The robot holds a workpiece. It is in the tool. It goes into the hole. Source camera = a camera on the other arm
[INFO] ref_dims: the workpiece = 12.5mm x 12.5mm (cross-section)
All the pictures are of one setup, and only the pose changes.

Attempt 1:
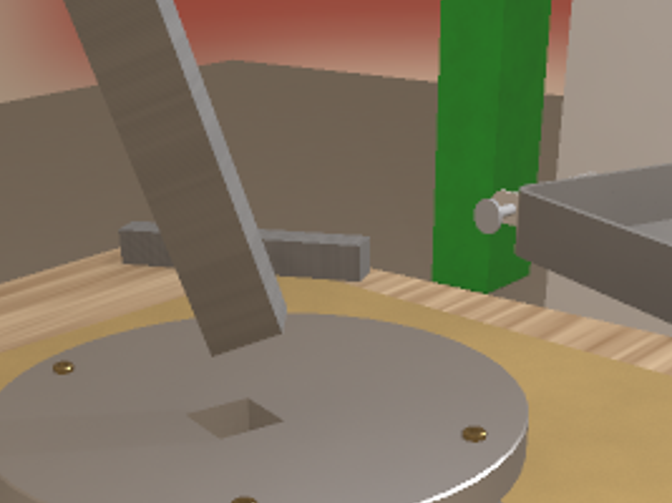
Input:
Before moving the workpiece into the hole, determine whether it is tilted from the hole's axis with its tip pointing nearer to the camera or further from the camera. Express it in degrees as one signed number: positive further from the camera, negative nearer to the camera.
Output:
-2

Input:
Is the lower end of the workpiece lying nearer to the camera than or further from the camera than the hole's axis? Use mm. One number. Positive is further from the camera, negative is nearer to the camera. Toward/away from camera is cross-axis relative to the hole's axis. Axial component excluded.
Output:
-1.5

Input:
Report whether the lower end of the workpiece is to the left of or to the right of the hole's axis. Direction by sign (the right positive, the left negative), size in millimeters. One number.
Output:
3.7

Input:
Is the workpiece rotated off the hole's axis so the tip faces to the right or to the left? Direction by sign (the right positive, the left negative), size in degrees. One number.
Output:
18

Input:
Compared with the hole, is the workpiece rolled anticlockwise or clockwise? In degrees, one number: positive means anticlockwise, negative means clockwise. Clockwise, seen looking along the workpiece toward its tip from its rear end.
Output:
-35

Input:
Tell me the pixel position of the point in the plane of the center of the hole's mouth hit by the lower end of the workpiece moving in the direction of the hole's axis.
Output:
(255, 420)

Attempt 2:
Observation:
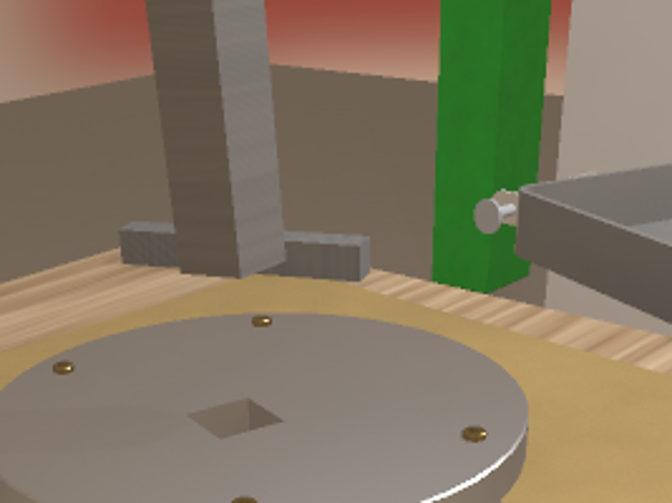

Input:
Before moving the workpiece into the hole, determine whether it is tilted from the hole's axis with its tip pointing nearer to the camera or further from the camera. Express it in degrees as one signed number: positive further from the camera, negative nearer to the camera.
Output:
-4

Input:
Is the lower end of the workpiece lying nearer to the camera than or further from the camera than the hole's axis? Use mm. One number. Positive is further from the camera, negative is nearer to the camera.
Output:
0.2

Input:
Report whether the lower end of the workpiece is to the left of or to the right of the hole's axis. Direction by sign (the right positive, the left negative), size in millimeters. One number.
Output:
1.5

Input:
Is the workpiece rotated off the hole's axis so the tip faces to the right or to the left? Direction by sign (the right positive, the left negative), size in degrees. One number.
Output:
3

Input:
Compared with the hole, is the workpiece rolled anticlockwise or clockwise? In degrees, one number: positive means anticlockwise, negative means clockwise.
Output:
24

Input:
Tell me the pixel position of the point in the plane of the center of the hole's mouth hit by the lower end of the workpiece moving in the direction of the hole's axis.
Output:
(242, 416)

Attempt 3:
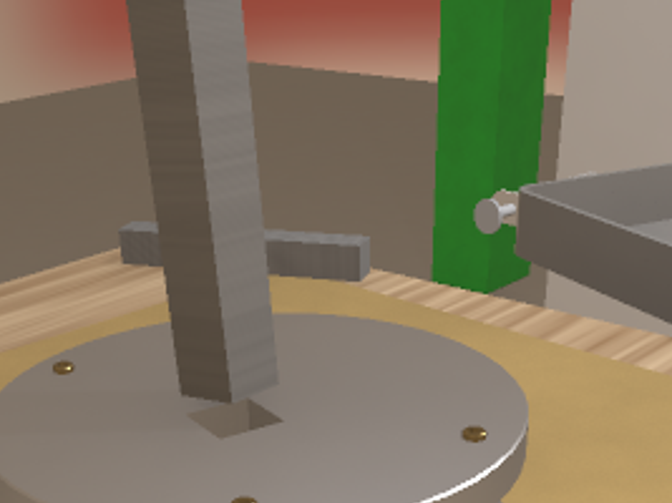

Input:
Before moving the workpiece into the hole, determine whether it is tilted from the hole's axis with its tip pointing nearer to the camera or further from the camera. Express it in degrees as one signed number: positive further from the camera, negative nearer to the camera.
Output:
-6

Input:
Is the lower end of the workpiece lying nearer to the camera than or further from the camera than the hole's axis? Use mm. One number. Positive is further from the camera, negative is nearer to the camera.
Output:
4.6

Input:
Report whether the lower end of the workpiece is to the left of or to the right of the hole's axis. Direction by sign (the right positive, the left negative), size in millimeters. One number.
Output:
-0.4

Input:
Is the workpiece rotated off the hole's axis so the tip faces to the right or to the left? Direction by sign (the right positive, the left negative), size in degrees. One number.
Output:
3

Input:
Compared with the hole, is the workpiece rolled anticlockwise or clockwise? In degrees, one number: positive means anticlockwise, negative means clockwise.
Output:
19

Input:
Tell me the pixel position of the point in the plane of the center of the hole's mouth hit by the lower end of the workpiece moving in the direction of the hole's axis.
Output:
(231, 407)

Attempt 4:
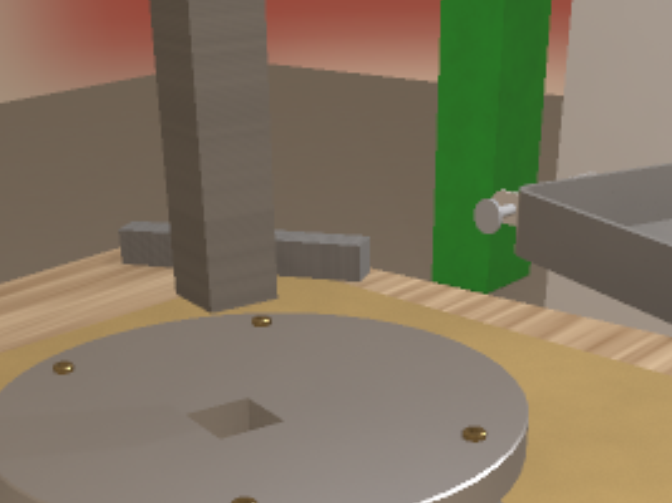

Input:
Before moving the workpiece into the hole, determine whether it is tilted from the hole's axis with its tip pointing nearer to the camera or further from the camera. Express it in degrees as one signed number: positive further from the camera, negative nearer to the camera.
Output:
0

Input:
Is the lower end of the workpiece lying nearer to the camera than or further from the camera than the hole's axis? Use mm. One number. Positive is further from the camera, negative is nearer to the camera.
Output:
0.0

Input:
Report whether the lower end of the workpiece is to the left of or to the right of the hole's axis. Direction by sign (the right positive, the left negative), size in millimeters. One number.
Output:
0.0

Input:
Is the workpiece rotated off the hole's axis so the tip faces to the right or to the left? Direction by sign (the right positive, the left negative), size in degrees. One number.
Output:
0

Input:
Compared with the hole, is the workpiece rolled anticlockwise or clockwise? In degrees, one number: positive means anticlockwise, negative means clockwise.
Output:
0

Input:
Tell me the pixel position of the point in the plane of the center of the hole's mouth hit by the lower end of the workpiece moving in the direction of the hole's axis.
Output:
(234, 417)

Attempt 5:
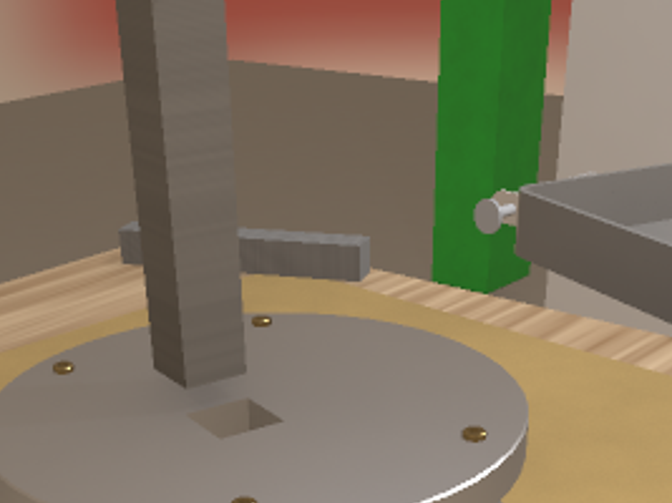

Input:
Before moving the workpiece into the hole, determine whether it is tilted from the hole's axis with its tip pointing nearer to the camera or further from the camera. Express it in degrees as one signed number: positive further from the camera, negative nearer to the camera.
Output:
0

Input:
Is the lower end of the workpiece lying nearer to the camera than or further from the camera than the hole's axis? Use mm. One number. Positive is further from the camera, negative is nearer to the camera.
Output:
12.5

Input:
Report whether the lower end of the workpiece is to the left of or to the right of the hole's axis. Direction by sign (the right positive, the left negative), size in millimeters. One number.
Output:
-5.6

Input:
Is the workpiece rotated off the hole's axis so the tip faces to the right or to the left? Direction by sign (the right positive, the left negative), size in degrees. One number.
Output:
0

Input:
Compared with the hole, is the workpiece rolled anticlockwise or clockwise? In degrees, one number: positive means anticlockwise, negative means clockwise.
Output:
1

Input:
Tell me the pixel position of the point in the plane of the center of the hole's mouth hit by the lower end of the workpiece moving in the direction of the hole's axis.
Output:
(201, 392)

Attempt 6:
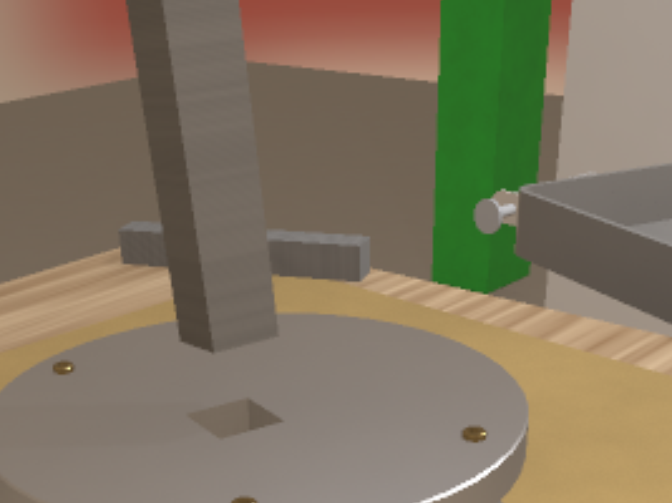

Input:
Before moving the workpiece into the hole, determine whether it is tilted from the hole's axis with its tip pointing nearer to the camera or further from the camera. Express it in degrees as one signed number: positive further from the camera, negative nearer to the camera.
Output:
-6

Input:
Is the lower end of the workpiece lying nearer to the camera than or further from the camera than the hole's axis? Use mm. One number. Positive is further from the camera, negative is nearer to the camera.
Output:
0.0

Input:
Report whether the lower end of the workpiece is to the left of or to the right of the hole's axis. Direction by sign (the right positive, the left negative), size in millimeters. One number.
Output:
0.0

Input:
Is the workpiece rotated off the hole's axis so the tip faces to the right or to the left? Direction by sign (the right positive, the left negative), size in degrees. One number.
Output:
4

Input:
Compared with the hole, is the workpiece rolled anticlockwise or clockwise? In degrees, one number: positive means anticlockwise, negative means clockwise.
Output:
0

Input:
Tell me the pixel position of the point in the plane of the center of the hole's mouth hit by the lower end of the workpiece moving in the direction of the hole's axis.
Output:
(234, 417)
